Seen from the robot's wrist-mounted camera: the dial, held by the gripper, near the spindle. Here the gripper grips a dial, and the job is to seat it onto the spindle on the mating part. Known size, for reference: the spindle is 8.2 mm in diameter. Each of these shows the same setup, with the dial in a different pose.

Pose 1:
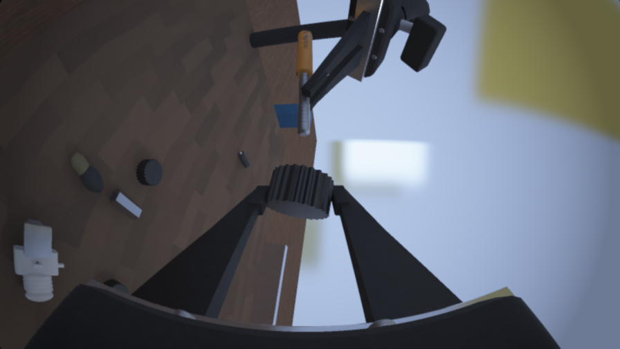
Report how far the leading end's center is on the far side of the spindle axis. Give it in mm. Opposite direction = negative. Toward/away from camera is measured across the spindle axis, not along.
-7.9
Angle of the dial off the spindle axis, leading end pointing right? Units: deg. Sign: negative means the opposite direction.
10
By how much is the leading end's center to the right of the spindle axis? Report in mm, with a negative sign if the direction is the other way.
-0.1
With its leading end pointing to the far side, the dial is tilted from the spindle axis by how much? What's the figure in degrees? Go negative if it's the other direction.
3

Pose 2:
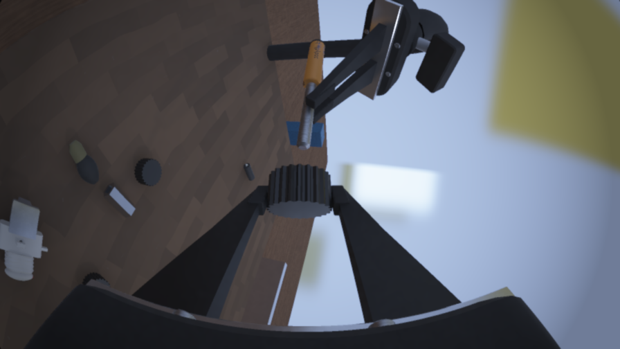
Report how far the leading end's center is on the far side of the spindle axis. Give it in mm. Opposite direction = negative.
1.6
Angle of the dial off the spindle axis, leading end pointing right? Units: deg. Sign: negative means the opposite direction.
-6
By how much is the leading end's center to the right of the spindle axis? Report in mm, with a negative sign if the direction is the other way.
0.5
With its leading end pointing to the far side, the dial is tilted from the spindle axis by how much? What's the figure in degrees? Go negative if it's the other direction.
1

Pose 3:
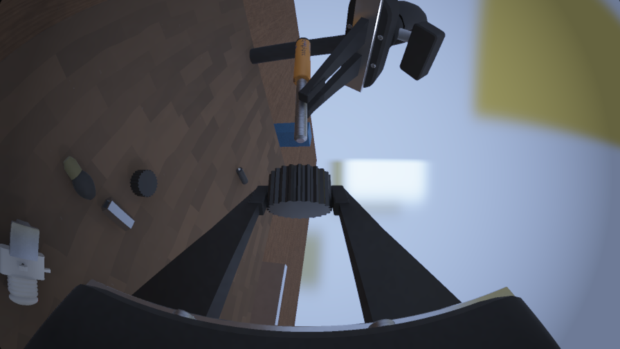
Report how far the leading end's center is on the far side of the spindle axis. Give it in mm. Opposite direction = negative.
0.0
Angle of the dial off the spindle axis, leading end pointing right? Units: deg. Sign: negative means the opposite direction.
0
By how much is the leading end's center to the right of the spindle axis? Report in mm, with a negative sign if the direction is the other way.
0.0
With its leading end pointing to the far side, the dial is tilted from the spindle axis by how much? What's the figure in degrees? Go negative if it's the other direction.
0

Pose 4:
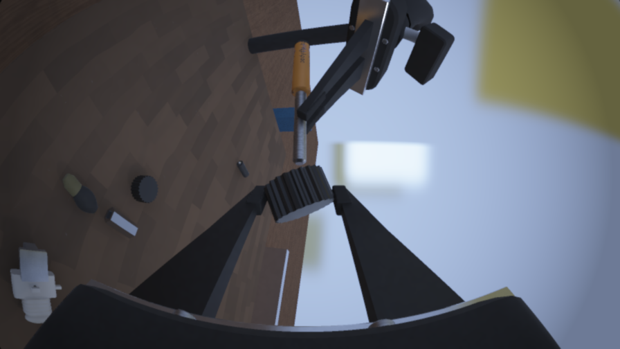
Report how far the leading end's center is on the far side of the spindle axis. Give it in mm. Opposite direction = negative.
-4.8
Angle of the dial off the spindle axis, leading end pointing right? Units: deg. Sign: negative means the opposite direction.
-22
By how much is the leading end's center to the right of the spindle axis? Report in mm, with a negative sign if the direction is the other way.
-3.5
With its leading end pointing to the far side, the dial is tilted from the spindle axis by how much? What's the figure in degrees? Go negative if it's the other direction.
-2

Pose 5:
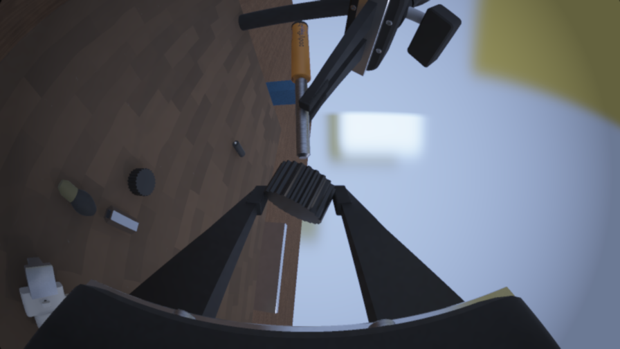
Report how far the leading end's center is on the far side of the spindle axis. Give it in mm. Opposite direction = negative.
-0.2
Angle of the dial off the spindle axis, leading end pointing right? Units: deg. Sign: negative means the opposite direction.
29
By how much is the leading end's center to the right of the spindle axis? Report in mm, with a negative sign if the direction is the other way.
1.7
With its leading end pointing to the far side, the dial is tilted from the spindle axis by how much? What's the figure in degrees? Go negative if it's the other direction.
12
